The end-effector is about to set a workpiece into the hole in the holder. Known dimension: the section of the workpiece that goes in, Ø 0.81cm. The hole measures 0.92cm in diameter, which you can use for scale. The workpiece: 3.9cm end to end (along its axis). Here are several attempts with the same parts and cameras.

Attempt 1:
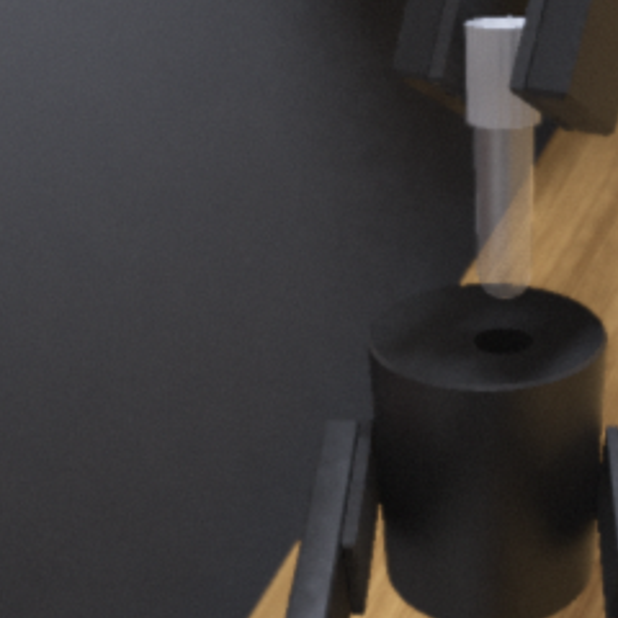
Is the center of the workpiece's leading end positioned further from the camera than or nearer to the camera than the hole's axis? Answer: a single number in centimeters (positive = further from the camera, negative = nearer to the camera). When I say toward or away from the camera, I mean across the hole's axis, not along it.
0.01
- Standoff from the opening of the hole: 0.76 cm

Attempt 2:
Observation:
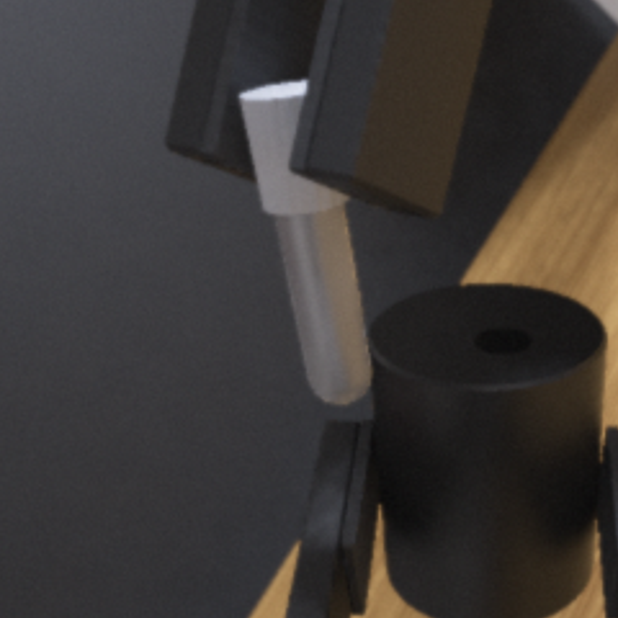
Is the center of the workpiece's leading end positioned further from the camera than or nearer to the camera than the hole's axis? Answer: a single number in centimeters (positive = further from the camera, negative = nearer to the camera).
-2.36
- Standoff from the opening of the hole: 0.42 cm
